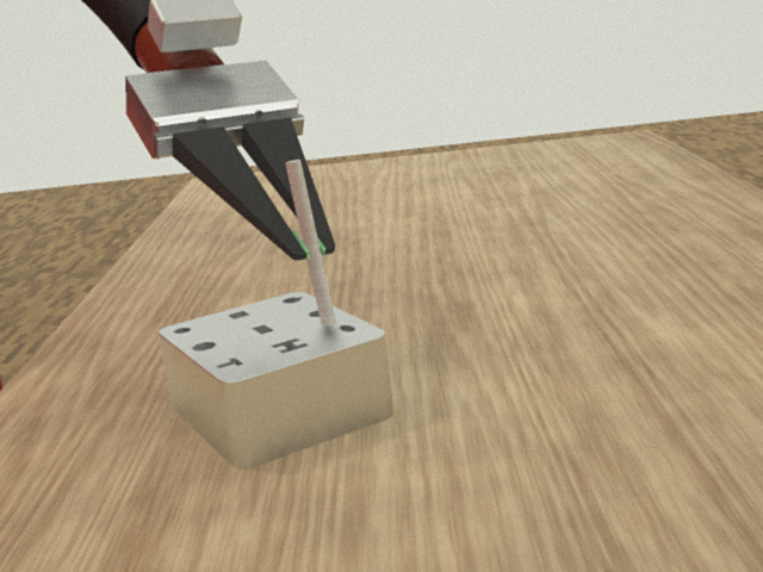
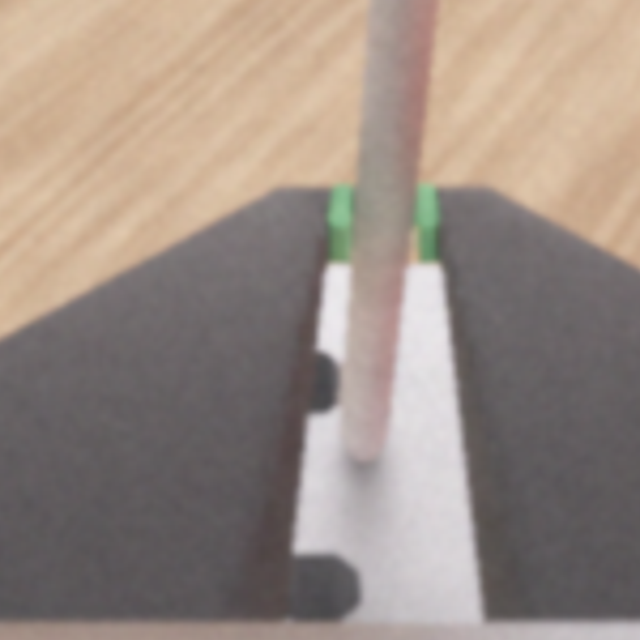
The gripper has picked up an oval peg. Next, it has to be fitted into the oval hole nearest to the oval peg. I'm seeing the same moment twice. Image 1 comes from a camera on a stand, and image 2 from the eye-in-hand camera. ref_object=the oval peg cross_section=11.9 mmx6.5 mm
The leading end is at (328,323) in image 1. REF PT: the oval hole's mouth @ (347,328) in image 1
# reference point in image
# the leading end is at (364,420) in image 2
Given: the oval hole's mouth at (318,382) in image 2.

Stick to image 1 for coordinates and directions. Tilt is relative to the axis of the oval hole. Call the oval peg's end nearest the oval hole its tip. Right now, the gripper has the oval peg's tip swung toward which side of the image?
Right
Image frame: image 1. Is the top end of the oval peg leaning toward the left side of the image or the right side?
Left side
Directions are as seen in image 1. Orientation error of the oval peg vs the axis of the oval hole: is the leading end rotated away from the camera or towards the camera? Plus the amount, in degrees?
Towards, 7 deg
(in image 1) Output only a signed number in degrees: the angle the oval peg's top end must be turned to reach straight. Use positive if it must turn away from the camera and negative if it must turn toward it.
-7
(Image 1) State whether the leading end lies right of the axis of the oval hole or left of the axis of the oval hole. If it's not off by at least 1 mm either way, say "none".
Left
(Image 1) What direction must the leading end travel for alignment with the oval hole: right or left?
Right
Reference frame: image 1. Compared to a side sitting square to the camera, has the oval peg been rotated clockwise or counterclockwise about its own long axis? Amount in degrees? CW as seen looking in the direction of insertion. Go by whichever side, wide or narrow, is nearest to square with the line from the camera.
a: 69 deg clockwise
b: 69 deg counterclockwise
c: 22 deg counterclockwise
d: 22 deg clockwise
c
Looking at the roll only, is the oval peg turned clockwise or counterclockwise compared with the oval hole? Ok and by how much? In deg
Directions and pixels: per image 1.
Clockwise, 2 deg
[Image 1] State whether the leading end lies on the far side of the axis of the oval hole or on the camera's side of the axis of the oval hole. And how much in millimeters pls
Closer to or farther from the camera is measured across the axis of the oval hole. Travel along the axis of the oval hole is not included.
Far side, 5.3 mm
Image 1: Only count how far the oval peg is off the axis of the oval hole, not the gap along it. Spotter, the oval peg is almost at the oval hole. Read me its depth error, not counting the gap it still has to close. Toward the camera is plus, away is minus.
-5.3 mm
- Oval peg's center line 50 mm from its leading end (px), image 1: (307,226)
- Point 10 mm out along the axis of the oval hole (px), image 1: (344,309)
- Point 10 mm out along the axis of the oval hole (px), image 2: (318,326)
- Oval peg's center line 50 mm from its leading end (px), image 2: (391,134)
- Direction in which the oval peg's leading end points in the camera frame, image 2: [-0.06, 0.69, 0.72]
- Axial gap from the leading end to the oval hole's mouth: 2.2 mm
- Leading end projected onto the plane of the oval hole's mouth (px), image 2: (363,432)
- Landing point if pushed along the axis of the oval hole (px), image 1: (329,327)
